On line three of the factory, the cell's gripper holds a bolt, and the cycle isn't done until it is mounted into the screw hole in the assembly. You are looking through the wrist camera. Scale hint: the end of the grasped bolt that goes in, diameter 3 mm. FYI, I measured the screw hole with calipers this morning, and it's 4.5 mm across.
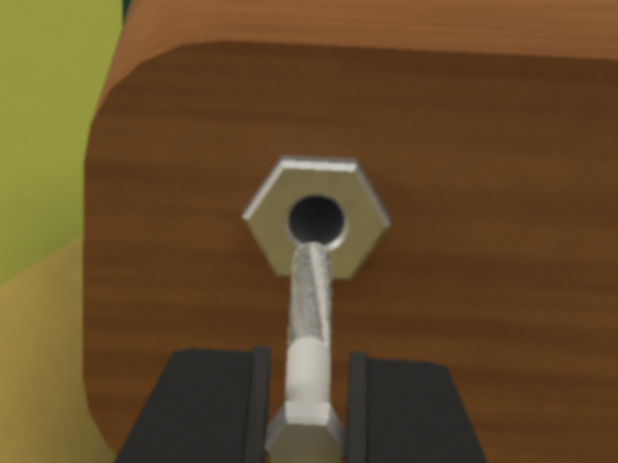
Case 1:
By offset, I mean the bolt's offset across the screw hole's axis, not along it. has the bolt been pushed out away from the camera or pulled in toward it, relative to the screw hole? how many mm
pulled in toward the camera, 2.1 mm
